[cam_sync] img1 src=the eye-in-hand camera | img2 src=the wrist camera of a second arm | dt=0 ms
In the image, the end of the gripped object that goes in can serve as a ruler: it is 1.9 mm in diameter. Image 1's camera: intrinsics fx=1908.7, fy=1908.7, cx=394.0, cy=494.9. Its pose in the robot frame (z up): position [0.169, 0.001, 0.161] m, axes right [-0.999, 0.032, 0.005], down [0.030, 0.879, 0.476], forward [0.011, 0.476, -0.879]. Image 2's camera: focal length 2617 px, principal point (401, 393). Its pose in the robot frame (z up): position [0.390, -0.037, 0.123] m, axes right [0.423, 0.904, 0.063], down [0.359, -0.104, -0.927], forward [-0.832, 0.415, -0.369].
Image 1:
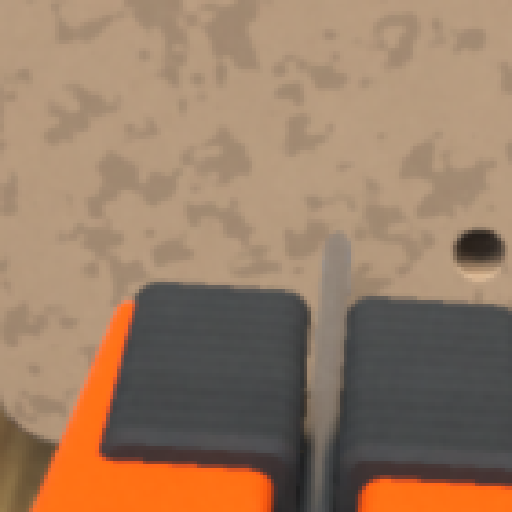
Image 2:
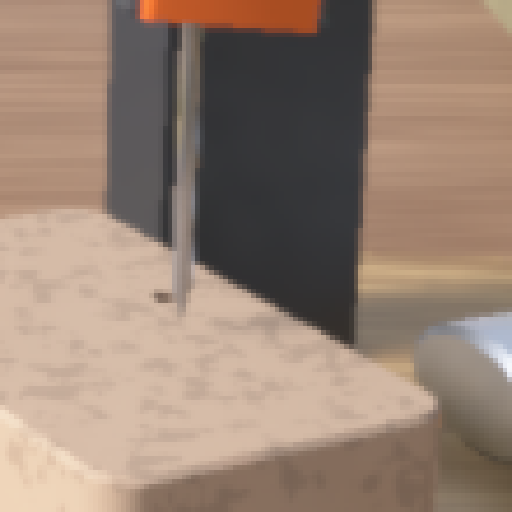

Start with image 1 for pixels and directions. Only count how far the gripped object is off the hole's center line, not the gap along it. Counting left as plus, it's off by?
9.7 mm
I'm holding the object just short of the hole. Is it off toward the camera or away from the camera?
It's off toward the camera.
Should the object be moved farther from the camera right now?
Yes
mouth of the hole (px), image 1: (479, 254)
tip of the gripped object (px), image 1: (339, 232)
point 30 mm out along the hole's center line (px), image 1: (502, 448)
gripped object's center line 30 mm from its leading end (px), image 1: (322, 425)
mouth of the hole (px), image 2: (170, 296)
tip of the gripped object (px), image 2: (181, 316)
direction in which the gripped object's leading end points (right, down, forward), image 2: [-0.07, 0.92, 0.38]
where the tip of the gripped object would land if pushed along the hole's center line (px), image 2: (180, 332)
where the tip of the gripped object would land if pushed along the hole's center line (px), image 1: (339, 223)
